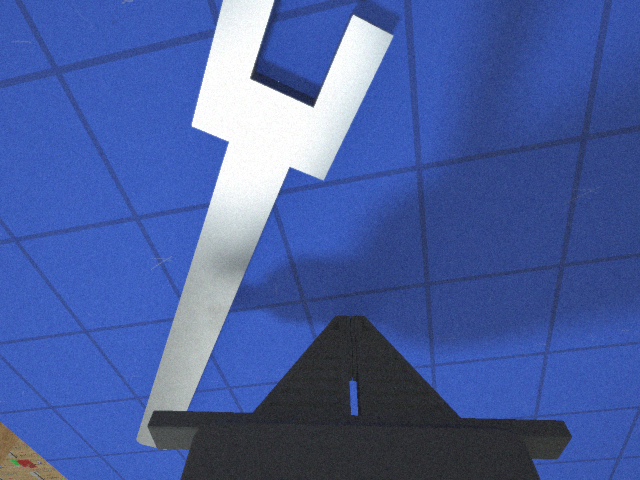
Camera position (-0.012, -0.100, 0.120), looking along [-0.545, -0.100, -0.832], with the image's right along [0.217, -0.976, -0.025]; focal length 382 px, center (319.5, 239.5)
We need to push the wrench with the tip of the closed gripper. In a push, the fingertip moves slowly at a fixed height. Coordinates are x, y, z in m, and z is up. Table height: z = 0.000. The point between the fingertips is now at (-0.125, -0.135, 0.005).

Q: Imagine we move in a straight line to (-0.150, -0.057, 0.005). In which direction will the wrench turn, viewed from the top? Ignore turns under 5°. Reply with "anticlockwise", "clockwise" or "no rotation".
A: clockwise

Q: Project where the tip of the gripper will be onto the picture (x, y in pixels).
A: (161, 330)

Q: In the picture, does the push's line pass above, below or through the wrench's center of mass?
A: Below it
